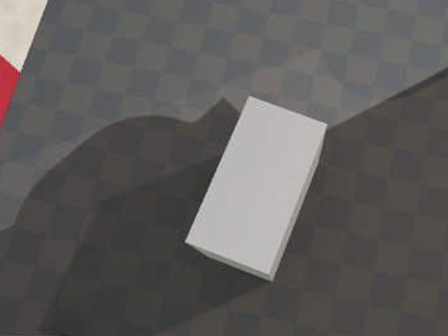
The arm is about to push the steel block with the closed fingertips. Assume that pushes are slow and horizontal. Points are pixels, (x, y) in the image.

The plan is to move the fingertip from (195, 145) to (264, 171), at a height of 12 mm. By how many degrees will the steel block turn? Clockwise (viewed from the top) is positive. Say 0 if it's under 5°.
27
